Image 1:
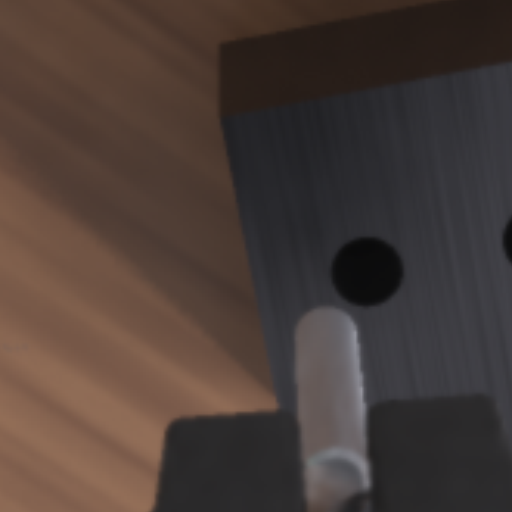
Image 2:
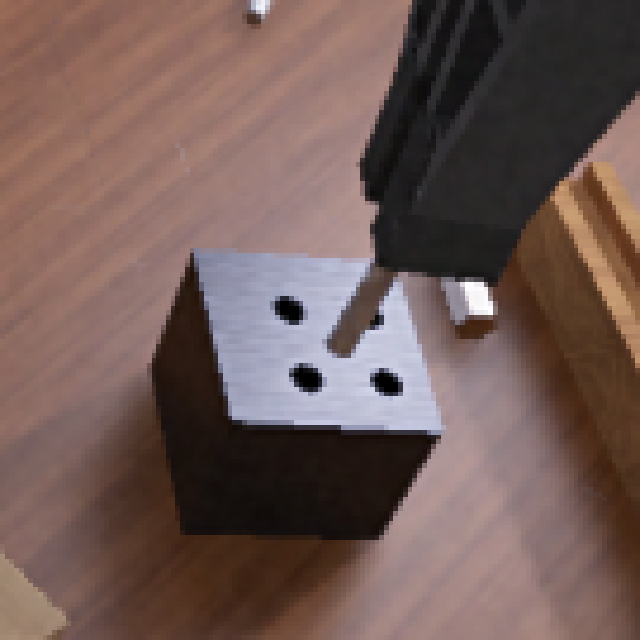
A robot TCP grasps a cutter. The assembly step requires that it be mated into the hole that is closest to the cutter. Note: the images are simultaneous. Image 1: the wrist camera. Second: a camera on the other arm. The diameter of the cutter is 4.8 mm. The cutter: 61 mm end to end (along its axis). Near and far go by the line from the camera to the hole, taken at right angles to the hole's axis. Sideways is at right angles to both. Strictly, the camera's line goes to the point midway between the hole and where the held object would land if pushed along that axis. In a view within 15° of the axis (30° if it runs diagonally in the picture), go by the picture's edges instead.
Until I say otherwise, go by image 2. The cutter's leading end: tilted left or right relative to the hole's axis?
left
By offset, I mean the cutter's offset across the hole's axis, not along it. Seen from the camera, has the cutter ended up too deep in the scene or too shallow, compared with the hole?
Too shallow
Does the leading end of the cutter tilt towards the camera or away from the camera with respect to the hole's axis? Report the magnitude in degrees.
0°
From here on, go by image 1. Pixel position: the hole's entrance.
[367, 272]
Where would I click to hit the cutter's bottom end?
[325, 333]
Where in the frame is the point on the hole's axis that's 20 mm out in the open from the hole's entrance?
[384, 347]
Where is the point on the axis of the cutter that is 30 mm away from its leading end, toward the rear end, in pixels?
[337, 500]
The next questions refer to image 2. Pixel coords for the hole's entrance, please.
[307, 378]
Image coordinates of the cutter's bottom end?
[338, 348]
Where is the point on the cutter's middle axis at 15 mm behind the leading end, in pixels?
[372, 290]
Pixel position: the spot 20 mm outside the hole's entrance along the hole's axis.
[343, 300]
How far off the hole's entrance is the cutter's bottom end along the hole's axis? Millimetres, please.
13.2 mm
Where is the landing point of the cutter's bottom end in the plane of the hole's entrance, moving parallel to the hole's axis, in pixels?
[313, 398]
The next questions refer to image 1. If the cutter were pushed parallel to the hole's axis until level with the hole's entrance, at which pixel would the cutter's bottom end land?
[318, 284]
